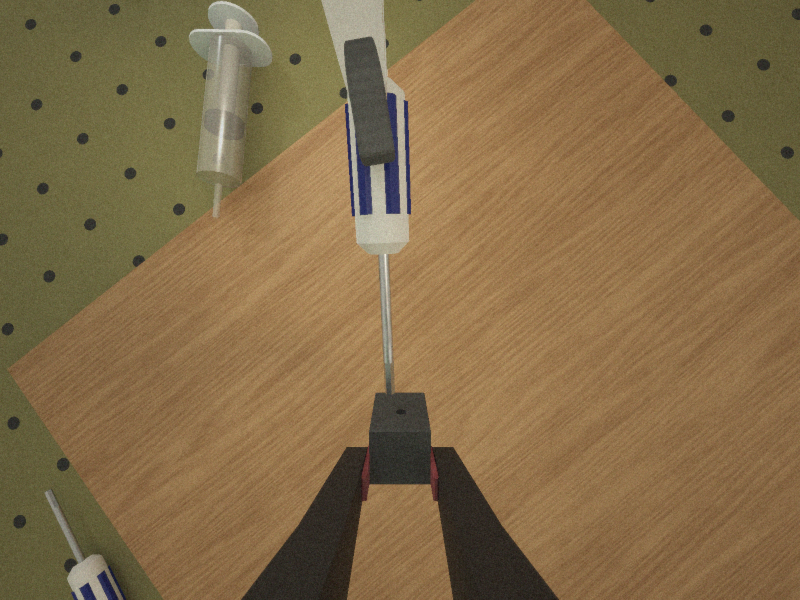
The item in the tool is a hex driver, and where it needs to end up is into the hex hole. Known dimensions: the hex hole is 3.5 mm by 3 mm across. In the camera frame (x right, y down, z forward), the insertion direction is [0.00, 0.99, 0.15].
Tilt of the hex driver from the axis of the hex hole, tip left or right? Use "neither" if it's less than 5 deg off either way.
neither
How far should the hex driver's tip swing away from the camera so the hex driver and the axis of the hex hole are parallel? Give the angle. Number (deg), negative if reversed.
-3
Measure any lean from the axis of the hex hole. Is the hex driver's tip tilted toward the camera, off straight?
No.
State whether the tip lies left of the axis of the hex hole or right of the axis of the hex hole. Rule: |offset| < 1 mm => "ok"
Left
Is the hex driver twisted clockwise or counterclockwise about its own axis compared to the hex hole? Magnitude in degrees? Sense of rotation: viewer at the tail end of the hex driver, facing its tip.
Can't tell exactly from this view: somewhere between 11 deg counterclockwise and 56 deg counterclockwise. A closer look or another angle would help.
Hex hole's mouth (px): [400, 411]
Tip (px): [390, 393]
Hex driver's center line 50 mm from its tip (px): [381, 220]
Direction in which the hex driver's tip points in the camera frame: [0.04, 0.98, 0.21]
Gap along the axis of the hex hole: 6 mm
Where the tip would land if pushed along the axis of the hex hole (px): [390, 411]
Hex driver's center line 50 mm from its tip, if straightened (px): [389, 220]
